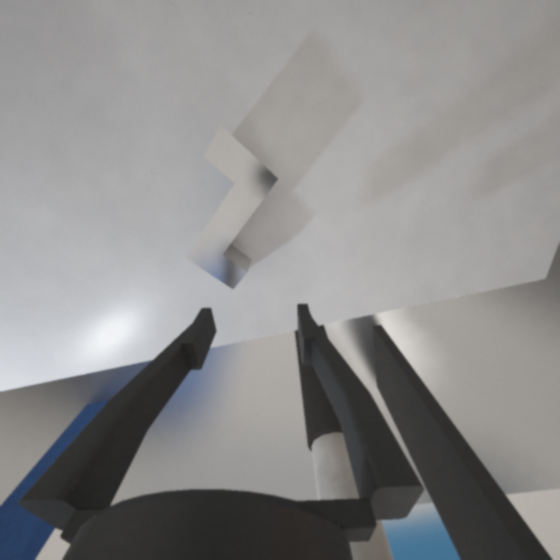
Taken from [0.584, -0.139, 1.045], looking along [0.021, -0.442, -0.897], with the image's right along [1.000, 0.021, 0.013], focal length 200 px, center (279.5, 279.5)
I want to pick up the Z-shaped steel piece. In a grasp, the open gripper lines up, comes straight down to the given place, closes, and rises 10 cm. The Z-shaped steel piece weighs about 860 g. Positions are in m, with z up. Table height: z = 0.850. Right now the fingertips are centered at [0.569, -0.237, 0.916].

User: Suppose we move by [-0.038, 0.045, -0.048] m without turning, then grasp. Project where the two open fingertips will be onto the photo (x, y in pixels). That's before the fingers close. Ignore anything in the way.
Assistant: [180, 246] and [253, 242]

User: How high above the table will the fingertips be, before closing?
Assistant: 0.018 m

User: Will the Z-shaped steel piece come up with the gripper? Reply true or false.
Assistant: true

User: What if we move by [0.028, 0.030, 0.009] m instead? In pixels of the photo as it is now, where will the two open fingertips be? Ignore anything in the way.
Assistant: [245, 292] and [340, 288]

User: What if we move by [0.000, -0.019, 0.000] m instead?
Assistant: [217, 338] and [295, 334]

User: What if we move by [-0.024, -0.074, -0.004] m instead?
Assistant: [200, 378] and [267, 375]

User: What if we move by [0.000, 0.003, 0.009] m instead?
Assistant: [210, 324] and [298, 320]

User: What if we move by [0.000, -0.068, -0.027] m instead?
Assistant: [229, 355] and [291, 353]

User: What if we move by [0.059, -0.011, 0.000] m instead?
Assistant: [287, 331] and [367, 328]

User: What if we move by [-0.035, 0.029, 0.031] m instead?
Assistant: [134, 312] and [245, 307]

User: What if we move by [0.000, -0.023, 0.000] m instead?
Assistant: [217, 342] and [295, 338]
